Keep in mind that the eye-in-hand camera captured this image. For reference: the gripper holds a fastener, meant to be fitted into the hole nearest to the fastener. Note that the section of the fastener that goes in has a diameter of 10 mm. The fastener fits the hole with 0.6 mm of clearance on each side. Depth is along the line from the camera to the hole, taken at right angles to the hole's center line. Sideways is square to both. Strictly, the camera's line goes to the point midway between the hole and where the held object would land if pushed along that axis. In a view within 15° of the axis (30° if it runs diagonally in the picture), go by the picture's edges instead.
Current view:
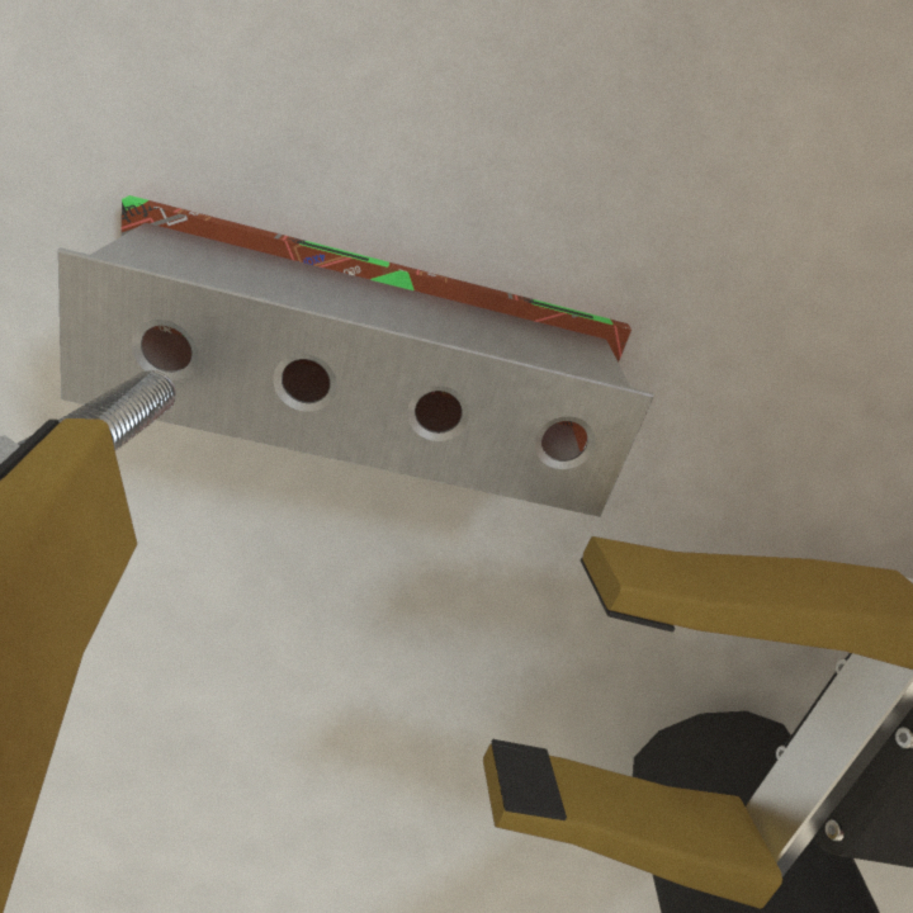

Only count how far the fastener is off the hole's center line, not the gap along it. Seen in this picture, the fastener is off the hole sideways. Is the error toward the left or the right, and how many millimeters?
Toward the right, 3.9 mm
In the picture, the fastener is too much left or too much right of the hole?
Too much right
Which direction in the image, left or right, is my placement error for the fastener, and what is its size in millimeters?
Right, 3.9 mm
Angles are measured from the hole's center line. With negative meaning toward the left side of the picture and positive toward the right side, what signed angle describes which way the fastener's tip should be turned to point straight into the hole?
-7°
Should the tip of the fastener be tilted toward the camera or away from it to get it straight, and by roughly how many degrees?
Toward the camera, 7°
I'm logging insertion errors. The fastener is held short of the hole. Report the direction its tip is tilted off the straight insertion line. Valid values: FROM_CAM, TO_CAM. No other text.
FROM_CAM
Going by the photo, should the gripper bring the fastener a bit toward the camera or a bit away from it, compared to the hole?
A bit toward the camera, 4.6 mm.
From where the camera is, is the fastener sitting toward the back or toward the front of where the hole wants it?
back
